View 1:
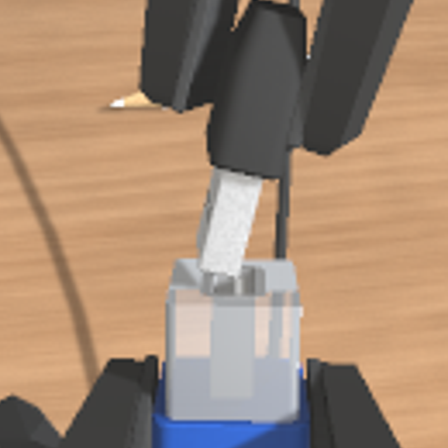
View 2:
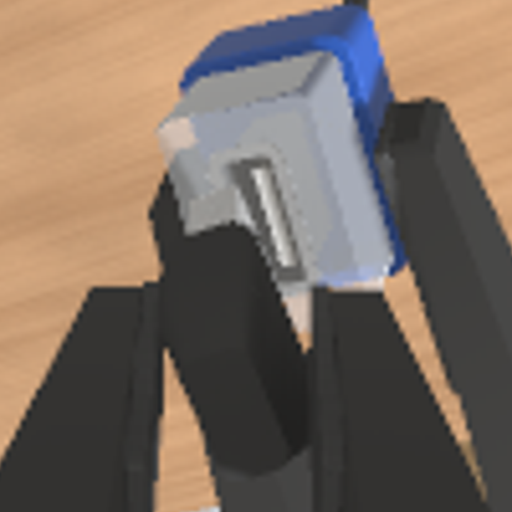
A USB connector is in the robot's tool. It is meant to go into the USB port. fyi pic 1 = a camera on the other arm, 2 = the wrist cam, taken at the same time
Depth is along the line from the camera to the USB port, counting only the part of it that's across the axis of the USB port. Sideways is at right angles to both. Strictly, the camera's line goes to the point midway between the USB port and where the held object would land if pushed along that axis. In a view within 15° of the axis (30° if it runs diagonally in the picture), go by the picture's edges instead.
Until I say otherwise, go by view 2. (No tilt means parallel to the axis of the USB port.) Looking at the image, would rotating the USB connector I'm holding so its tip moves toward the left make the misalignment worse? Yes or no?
Yes

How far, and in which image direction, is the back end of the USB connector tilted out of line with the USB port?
13° to the right

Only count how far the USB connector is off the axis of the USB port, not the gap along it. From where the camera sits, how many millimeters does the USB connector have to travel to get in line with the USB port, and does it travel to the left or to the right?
1 mm, to the right

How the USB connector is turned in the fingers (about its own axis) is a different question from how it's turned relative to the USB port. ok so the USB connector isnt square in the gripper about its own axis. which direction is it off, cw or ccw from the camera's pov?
ccw

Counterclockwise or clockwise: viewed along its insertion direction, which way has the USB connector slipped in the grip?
It has slipped counterclockwise in the grip.

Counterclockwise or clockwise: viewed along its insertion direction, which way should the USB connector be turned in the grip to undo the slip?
It should be turned clockwise in the grip.

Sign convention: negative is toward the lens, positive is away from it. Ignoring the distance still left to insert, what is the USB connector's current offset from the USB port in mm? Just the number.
2

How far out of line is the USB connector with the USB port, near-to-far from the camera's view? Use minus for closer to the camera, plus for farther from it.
+2 mm
